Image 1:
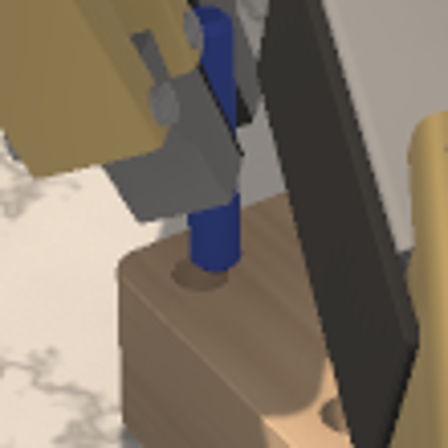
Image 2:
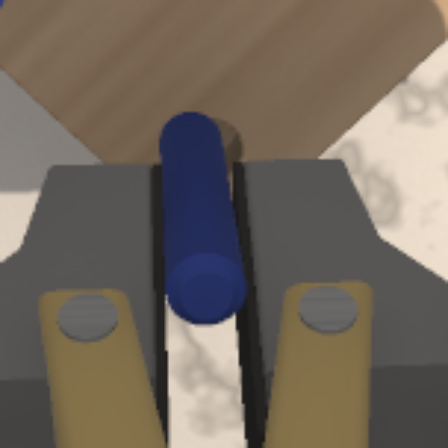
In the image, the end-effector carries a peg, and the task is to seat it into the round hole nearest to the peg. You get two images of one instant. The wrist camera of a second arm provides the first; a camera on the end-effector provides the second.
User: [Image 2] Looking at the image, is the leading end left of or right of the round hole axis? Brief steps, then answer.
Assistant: Leading end at (190, 137), round hole at (210, 150)
Gap along the axis ≈ 0.4 mm
Pushed straight in, it lands at (190, 136)
Its miss has a component of 18.5 px left
Scale that way ≈ 9.69 px/mm
Offset = 18.5 / 9.69 = 1.9 mm
Answer: left
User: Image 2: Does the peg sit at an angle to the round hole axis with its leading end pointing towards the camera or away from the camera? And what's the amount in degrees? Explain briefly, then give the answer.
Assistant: Leading end at (190, 137)
30 mm back along its center line: (203, 264)
If it were straight, that would be at (199, 255)
The difference has a component of 10.0 px away from the camera
At about 11.21 px/mm, that's 10.0 / 11.21 = 0.9 mm
Its rear end leans asin(0.9 / 30) = 2° that way, so its leading end points towards the camera
Answer: 2° towards
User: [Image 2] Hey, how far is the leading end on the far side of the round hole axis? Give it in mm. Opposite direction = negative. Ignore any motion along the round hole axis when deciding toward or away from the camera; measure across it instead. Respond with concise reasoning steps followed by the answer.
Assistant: Image 2: leading end at (190, 137), round hole at (210, 150)
Image 1: leading end at (215, 262), round hole at (200, 273)
Let g be the gap along the axis, d the offset away from image 2's camera, and s the offset to the right in image 2
s ≈ -1.9 mm
In image 2 it looks -1.6 mm out along the axis: 0.33 g + 0.94 d + 0.02 s = -1.6
In image 1 it looks 1.4 mm out along the axis: 0.8 g + 0.06 d - 0.6 s = 1.4
Solving: g = 0.5 mm, d = -1.8 mm
Answer: -1.8
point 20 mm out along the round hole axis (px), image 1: (198, 137)
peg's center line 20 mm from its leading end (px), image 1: (210, 127)
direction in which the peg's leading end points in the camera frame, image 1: [0.10, 0.89, 0.45]
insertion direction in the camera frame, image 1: [0.07, 0.89, 0.45]
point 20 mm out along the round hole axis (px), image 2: (218, 224)
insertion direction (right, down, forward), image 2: [-0.06, -0.31, 0.95]
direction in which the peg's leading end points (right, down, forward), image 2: [-0.08, -0.34, 0.94]
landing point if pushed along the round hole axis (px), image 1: (215, 265)
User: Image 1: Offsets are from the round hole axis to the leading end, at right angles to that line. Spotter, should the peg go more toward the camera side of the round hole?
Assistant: Yes
